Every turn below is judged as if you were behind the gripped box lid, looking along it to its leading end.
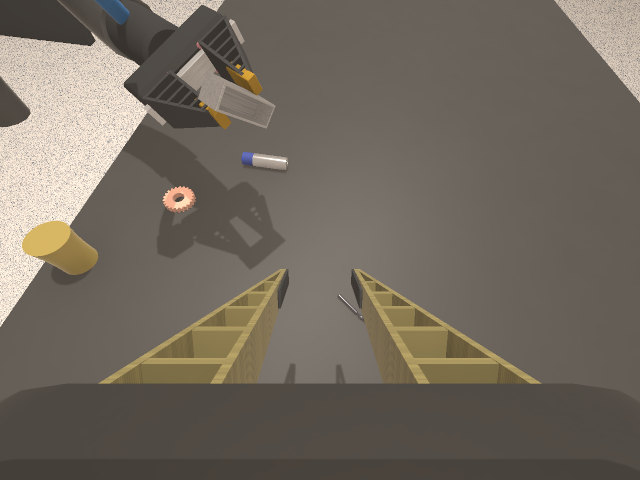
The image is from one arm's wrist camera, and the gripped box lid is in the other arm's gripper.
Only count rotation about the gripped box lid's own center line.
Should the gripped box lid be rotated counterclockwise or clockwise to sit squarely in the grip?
counterclockwise
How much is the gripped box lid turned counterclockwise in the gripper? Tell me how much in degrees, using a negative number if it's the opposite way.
-29
